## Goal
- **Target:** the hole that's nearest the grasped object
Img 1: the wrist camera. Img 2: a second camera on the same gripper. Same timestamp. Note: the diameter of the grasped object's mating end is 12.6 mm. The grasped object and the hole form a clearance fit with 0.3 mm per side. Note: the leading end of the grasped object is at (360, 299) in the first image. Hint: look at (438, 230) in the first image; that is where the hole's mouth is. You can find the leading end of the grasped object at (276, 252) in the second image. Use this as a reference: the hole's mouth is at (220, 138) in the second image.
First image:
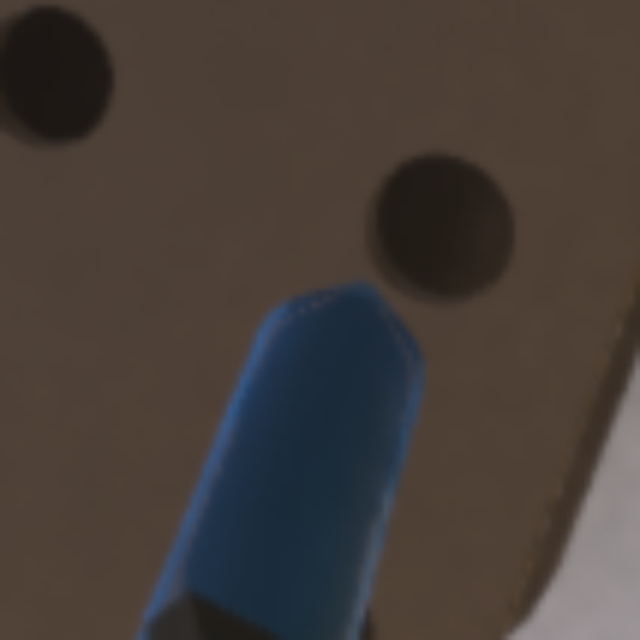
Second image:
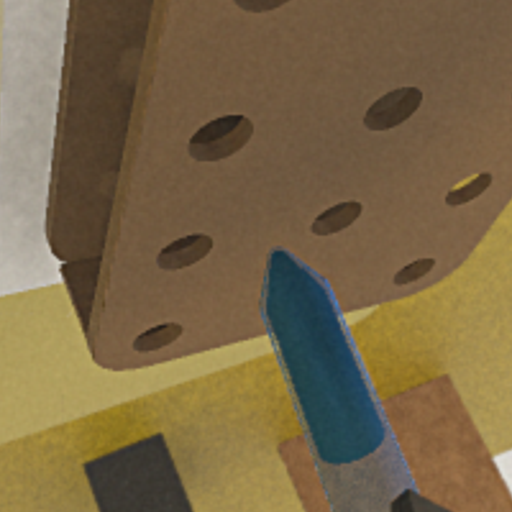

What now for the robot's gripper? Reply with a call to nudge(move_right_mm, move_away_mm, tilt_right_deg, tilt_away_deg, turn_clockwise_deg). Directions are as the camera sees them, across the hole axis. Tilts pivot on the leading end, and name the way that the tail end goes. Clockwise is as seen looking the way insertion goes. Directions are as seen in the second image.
nudge(-0.1, 1.0, 3, 16, 0)
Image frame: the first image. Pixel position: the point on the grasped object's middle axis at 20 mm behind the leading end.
(318, 427)
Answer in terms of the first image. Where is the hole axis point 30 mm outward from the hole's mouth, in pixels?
(348, 295)
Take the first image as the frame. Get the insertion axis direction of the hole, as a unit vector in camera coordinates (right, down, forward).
[0.41, -0.13, 0.91]
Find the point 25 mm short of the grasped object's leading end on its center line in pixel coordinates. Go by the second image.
(319, 361)
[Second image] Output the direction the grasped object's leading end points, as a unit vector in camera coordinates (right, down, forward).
[-0.29, -0.73, 0.62]
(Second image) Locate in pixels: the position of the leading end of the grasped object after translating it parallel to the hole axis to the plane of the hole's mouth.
(220, 136)
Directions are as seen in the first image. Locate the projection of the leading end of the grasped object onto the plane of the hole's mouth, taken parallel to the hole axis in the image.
(438, 241)
